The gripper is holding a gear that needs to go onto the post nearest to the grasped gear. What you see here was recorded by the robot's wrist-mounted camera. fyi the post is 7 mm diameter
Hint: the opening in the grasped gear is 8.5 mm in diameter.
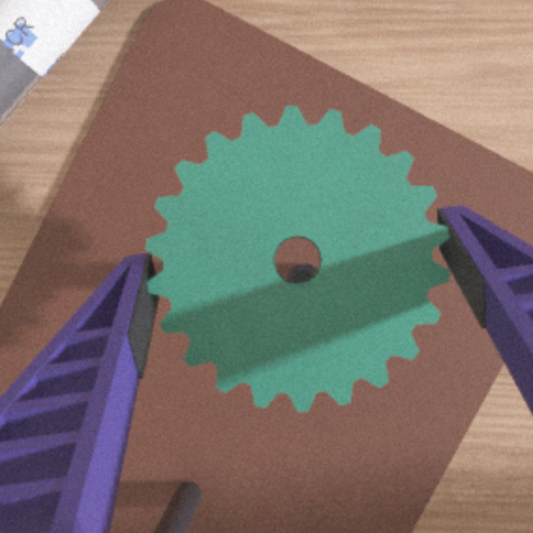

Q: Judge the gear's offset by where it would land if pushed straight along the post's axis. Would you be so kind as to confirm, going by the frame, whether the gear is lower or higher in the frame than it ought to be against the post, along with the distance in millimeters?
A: Higher, 4.1 mm
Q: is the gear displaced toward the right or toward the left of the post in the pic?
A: toward the left
